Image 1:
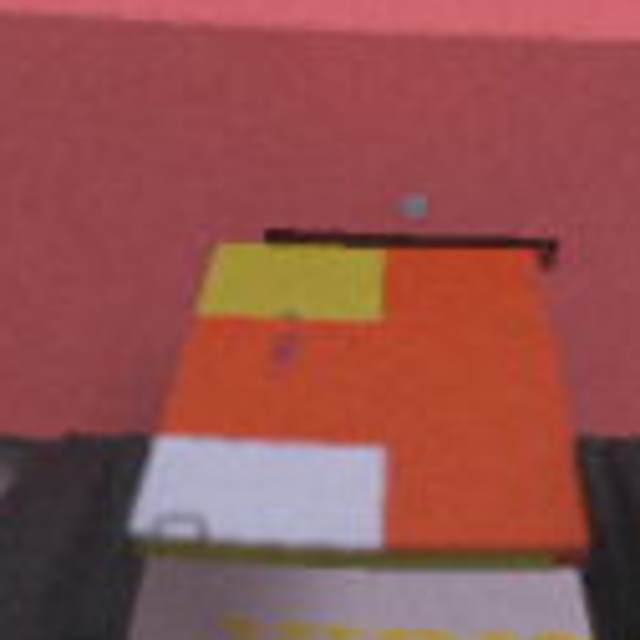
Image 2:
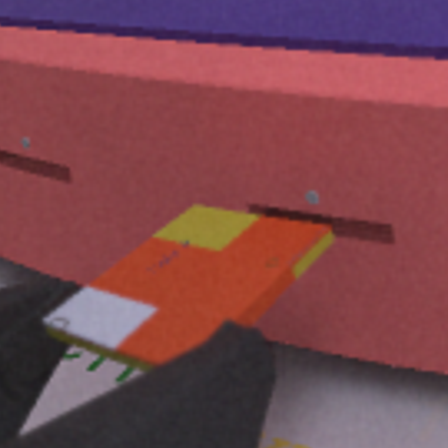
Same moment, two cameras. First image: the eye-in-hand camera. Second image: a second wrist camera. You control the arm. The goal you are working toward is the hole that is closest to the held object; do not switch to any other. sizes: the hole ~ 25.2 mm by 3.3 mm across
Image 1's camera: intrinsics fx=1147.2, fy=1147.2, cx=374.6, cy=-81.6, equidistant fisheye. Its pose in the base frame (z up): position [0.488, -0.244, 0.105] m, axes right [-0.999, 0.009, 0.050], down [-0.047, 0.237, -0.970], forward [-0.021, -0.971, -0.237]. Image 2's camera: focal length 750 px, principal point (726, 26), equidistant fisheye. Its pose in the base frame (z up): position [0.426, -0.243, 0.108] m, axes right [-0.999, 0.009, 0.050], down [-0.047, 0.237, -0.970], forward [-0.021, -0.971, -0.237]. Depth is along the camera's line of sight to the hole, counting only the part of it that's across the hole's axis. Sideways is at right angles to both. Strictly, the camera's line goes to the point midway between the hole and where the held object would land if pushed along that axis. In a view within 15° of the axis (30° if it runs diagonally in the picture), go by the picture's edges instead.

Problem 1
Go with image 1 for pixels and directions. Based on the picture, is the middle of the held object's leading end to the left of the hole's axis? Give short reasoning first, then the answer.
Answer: Leading end at (376, 258), hole at (411, 251)
Gap along the axis ≈ 9.5 mm
Pushed straight in, it lands at (375, 201)
Its miss has a component of 33.6 px to the left
Scale that way ≈ 11.9 px/mm
Offset = 33.6 / 11.9 = 2.8 mm
Answer: Yes

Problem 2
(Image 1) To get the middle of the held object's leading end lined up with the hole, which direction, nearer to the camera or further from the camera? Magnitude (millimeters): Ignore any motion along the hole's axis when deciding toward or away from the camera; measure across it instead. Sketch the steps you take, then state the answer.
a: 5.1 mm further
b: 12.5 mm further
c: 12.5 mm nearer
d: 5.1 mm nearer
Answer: Image 1: leading end at (376, 258), hole at (411, 251)
Image 2: leading end at (260, 221), hole at (317, 224)
Let g be the gap along the axis, d the offset away from image 1's camera, and s the offset to the right in image 1
s ≈ -2.8 mm
In image 1 it looks 0.4 mm out along the axis: 0.51 g + 0.86 d + 0.02 s = 0.4
In image 2 it looks -5.7 mm across the axis (down is positive): 0.79 d + 0.61 s = -5.7
Solving: g = 9.4 mm, d = -5.1 mm
Answer: a

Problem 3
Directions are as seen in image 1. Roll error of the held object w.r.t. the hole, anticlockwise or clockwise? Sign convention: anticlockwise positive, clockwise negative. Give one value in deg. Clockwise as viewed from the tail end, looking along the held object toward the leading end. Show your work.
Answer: Across its leading end, its midline runs from (219, 253) to (534, 260)
Matched to the hole, that would run from (219, 247) to (533, 266)
So it's rolled about 2° anticlockwise
Answer: 2

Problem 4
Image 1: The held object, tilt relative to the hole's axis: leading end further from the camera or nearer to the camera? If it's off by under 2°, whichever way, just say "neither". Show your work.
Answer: Leading end at (376, 258)
30 mm back along its center line: (359, 533)
If it were straight, that would be at (381, 535)
The difference has a component of 2.5 px nearer to the camera
At about 12.78 px/mm, that's 2.5 / 12.78 = 0.2 mm
Its tail end leans asin(0.2 / 30) = 0° that way
Answer: neither
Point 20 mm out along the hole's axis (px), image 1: (421, 392)
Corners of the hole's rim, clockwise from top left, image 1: (263, 228), (559, 237), (554, 270), (262, 261)
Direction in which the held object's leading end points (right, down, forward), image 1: [0.03, -0.23, 0.97]
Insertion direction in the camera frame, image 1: [-0.01, -0.24, 0.97]
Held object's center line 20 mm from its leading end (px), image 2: (172, 297)
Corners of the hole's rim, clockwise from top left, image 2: (247, 202), (392, 224), (395, 245), (251, 222)
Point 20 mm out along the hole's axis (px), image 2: (248, 296)
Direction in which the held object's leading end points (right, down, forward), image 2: [0.03, -0.23, 0.97]
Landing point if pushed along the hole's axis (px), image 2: (293, 191)
